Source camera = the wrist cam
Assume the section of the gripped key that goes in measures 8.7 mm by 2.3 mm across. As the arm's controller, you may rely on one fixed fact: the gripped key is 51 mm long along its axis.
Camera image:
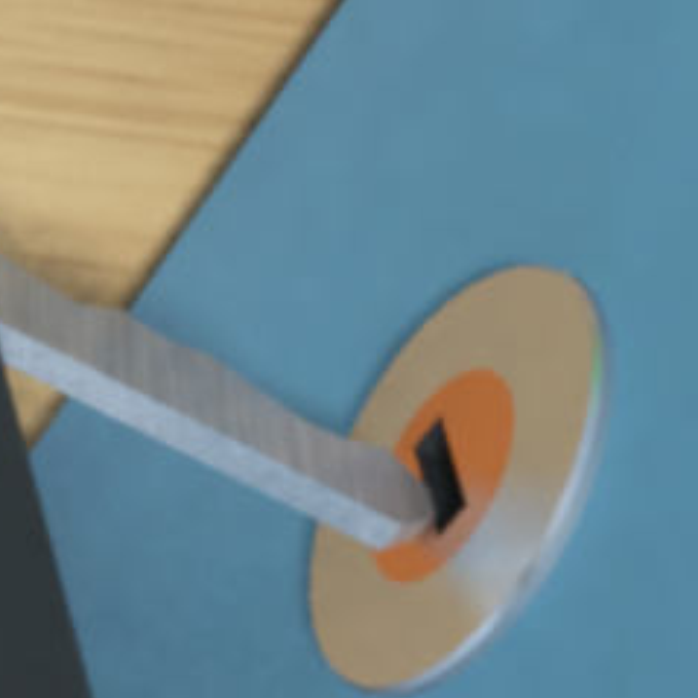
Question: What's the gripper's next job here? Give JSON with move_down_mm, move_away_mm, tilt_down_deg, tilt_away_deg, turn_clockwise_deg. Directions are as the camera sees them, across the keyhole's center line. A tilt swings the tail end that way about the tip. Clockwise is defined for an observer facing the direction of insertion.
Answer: {"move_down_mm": -2.8, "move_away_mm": 0.5, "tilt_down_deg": 3, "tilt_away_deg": -1, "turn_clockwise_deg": 0}
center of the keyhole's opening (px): (440, 475)
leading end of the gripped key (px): (421, 515)
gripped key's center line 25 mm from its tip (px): (88, 347)
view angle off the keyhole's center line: 62 degrees
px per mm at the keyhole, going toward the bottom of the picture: 15.8
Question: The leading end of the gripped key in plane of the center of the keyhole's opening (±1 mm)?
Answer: yes
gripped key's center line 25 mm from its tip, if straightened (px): (80, 369)
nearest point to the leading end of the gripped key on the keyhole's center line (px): (436, 474)
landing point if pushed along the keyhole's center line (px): (424, 516)
